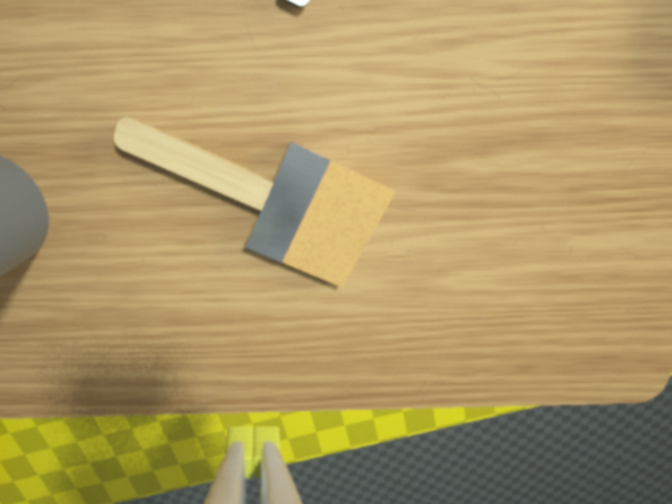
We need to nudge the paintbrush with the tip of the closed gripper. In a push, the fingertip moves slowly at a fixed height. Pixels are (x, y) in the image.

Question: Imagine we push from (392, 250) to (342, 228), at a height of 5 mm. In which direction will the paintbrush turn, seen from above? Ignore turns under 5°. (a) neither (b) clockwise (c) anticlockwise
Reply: a
